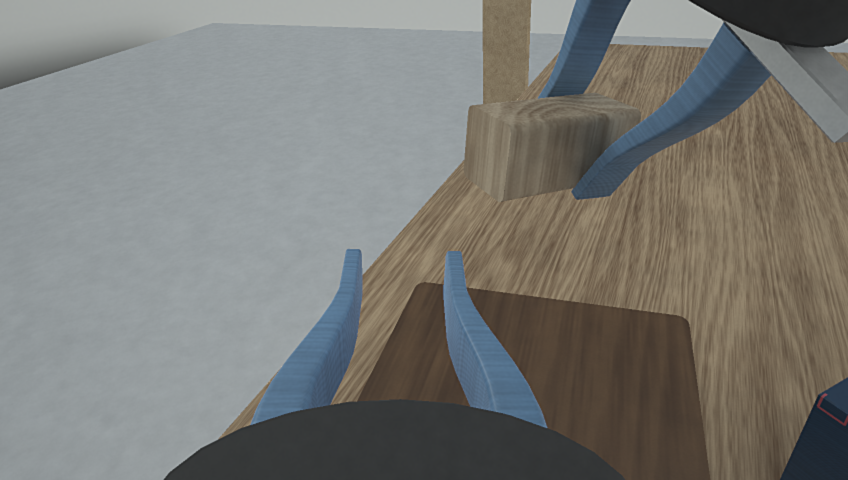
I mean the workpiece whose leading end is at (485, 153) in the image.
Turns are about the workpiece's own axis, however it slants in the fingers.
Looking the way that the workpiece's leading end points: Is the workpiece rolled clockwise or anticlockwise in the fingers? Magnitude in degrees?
28.3° clockwise
